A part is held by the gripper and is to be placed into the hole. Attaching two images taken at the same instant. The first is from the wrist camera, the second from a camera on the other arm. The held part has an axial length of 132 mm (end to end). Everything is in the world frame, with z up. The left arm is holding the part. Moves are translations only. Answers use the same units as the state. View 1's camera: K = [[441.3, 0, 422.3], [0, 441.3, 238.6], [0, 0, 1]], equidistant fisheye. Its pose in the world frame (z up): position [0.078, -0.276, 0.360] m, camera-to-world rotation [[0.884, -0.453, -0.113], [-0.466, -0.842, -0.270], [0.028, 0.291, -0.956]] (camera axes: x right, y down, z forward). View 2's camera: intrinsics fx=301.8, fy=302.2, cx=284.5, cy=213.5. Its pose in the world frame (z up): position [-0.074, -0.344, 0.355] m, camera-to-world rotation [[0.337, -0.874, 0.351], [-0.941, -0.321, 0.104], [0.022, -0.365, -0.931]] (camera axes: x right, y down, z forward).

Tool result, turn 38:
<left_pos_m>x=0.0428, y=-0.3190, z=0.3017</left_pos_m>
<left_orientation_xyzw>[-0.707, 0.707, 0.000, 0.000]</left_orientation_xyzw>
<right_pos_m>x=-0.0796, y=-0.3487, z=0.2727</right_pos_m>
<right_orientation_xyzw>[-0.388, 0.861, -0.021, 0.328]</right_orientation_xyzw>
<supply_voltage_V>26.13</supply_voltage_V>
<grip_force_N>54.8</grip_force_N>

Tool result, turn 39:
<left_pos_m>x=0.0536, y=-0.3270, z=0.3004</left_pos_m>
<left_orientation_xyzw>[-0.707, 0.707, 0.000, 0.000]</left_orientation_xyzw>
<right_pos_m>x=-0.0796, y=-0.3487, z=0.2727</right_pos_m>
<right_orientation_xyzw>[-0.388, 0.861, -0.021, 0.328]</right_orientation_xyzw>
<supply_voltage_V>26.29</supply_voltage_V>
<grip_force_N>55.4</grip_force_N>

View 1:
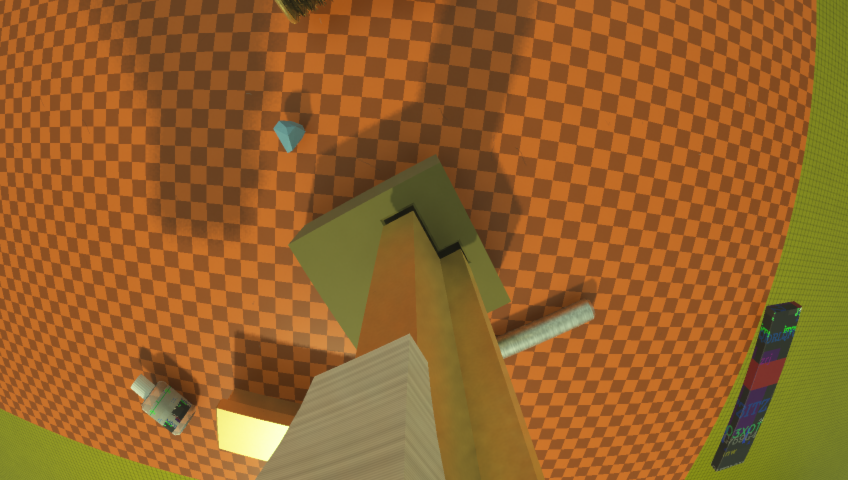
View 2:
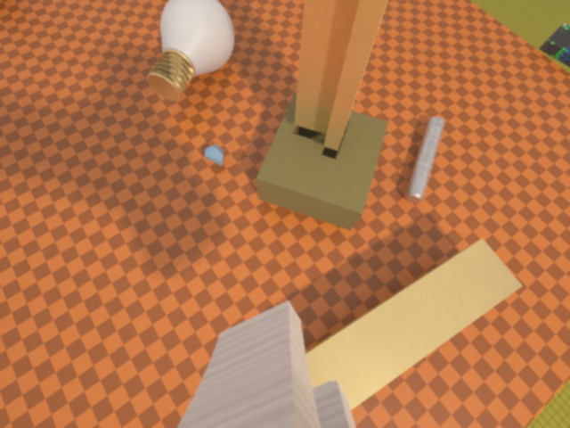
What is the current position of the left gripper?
x=0.0536, y=-0.3270, z=0.3004

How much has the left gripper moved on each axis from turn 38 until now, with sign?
x=0.0108, y=-0.0080, z=-0.0013

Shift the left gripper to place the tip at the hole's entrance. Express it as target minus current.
x=-0.0001, y=0.0000, z=-0.0070

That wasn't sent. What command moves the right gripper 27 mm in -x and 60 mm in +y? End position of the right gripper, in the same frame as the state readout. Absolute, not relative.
x=-0.1066, y=-0.2887, z=0.2727
